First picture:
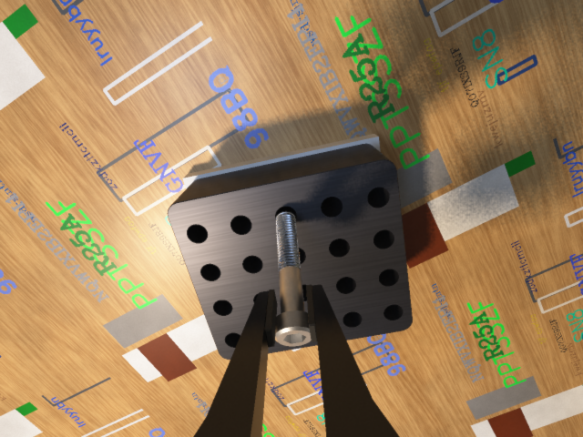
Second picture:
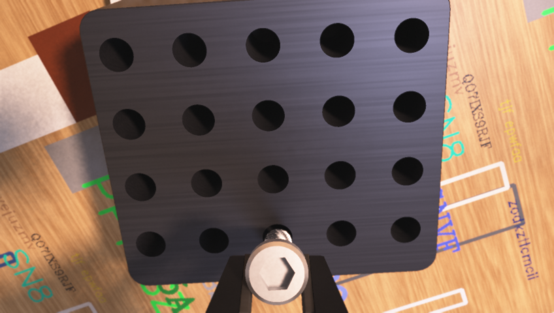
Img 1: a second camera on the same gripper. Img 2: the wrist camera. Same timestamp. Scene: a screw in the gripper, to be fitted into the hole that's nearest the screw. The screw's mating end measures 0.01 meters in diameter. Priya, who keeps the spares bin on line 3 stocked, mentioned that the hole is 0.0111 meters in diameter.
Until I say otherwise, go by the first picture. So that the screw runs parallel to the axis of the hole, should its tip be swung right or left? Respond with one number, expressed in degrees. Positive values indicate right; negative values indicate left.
5

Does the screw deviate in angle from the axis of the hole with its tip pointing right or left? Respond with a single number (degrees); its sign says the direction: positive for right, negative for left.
-5

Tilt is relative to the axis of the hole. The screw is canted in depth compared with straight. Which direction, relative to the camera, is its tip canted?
Toward the camera

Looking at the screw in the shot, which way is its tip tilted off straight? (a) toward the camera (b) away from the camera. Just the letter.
a
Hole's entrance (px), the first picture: [286, 216]
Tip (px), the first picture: [285, 218]
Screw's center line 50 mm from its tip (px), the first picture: [292, 308]
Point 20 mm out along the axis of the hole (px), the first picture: [285, 232]
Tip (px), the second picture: [277, 242]
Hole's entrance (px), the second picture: [277, 237]
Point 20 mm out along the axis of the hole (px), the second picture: [277, 268]
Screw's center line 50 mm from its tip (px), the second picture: [277, 265]
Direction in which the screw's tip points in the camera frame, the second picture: [0.01, 0.05, 1.00]
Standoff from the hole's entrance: 0.0033 m
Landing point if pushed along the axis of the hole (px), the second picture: [277, 237]
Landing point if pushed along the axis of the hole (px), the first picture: [285, 215]
